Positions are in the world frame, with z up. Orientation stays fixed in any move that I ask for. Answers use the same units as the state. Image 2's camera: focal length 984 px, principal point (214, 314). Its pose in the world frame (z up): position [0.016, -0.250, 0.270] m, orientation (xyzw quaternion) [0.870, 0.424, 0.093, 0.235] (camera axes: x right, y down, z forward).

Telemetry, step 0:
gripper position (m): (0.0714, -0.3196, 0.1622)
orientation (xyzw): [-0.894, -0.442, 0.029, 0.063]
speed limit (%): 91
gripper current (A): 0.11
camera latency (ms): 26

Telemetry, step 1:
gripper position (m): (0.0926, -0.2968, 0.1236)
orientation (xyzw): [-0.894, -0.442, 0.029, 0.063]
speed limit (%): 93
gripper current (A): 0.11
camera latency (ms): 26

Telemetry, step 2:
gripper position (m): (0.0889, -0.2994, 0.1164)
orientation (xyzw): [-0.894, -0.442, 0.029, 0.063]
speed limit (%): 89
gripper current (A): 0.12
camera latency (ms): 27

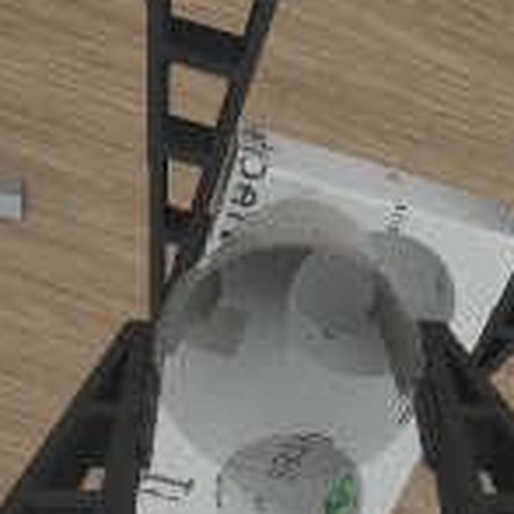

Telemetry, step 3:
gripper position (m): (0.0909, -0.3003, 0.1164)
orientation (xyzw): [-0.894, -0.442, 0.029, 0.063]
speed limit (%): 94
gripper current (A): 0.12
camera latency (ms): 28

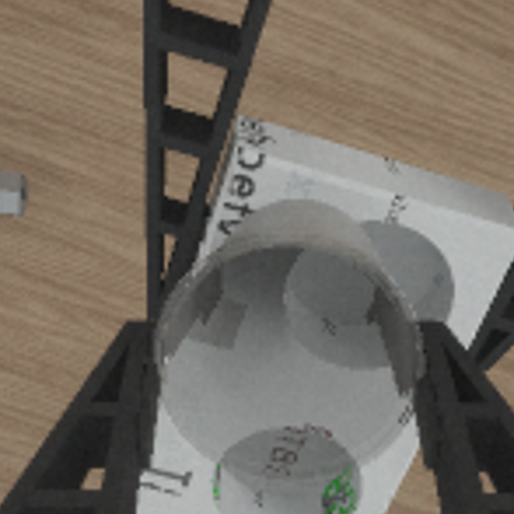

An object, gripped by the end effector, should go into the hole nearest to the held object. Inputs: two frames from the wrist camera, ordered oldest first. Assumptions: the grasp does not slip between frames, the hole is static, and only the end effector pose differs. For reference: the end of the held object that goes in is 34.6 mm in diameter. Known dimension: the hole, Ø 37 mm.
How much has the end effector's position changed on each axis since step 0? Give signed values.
(0.0195, 0.0193, -0.0458)
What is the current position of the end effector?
(0.0909, -0.3003, 0.1164)
